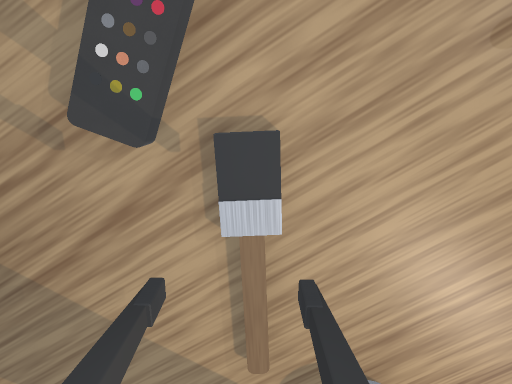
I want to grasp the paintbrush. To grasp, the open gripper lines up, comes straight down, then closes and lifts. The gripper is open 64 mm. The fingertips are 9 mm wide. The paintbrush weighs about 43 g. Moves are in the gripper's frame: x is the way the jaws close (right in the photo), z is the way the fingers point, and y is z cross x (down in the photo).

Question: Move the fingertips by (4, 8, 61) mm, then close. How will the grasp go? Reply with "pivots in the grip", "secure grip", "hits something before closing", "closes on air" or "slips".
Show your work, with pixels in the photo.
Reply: Open fingertips: (199, 245) and (290, 246)
Their height above the table: 16 mm
Way in: clear.
Between the pads: nothing. They close 4 mm short of it.
Answer: closes on air

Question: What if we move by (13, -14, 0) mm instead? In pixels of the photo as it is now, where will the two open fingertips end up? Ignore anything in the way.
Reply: (190, 262) and (326, 264)

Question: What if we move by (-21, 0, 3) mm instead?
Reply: (124, 283) and (254, 285)

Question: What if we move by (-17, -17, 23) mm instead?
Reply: (145, 234) and (263, 235)
